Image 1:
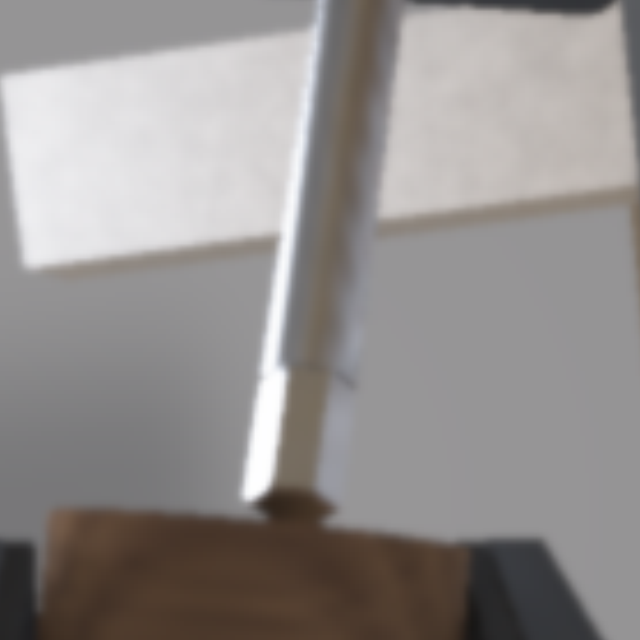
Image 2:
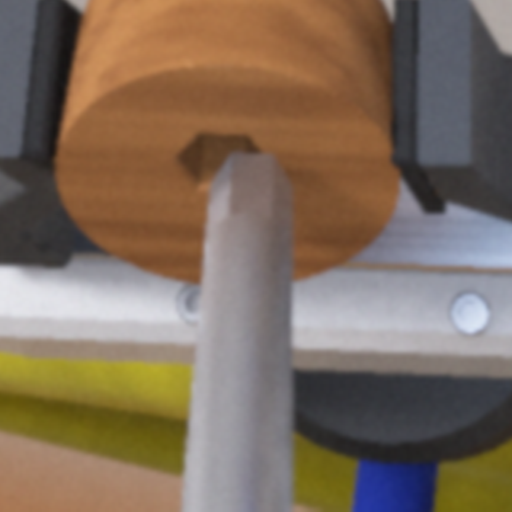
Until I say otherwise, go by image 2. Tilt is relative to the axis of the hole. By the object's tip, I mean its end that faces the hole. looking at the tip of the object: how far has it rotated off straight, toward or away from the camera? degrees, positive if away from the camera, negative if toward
+21°
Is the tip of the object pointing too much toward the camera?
No
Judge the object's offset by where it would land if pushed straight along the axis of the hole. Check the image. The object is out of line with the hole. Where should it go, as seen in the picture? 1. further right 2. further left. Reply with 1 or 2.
2
